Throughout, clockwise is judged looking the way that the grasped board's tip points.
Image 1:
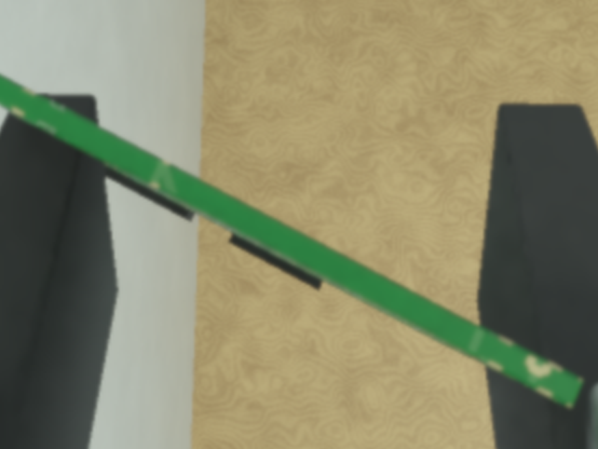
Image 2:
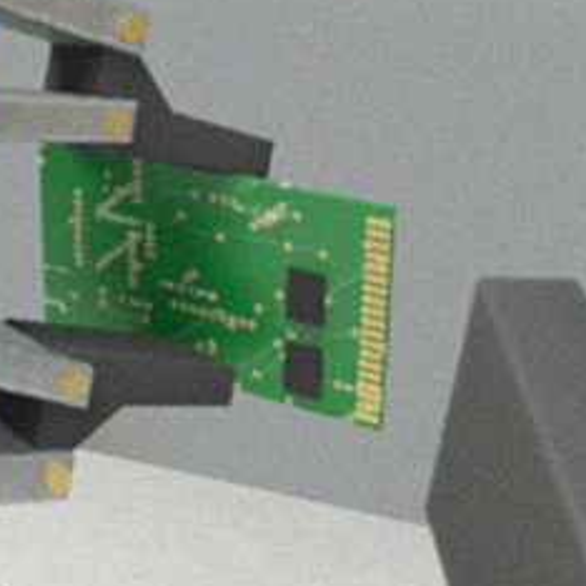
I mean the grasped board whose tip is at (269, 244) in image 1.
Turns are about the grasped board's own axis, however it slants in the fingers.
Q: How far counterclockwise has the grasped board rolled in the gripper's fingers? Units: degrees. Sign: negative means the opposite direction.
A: -26

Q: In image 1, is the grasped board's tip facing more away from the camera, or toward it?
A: away
